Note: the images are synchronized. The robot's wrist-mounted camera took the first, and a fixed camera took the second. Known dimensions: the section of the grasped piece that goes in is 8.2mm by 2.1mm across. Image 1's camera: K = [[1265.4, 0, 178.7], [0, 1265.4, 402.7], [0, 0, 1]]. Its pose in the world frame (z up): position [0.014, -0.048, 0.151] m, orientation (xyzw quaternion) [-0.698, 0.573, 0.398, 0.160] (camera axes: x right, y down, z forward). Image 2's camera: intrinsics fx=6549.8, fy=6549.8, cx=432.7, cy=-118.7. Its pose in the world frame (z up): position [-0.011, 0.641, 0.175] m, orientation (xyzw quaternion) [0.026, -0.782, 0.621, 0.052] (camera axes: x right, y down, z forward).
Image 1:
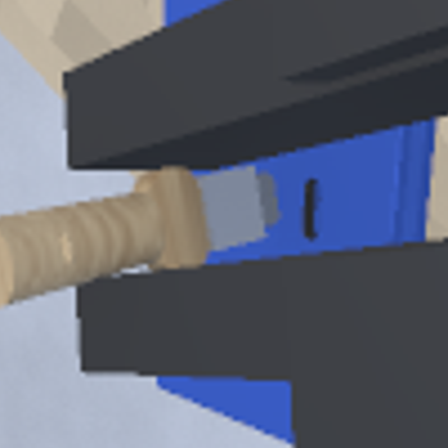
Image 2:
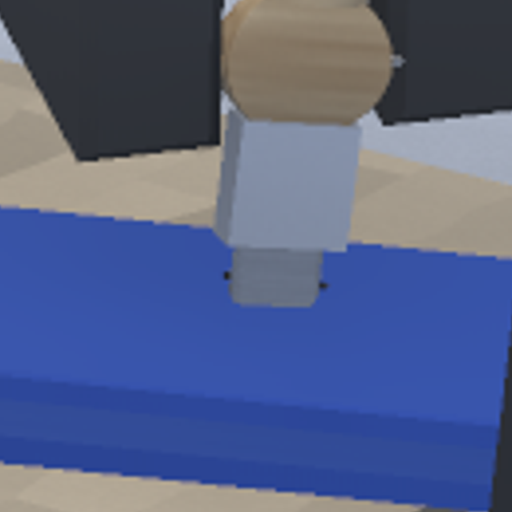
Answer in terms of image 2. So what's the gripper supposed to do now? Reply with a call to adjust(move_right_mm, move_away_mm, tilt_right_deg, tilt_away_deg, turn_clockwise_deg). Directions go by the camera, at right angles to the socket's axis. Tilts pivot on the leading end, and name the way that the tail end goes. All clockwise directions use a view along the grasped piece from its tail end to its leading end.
adjust(0.1, 8.1, -1, -3, 16)
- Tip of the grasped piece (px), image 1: [272, 197]
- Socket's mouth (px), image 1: [312, 209]
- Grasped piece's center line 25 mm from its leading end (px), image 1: [157, 224]
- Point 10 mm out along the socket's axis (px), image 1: [266, 218]
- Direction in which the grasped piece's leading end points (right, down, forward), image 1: [0.70, -0.26, 0.66]
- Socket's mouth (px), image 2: [275, 280]
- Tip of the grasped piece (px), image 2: [272, 303]
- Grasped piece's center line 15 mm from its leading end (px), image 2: [292, 139]
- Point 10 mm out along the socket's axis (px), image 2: [287, 174]
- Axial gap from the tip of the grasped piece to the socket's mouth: 0.3 mm
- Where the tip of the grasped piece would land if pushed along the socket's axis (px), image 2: [271, 306]
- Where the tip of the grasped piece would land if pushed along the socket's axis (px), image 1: [273, 197]
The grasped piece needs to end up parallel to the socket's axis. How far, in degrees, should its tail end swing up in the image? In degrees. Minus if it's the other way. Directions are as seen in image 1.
+2
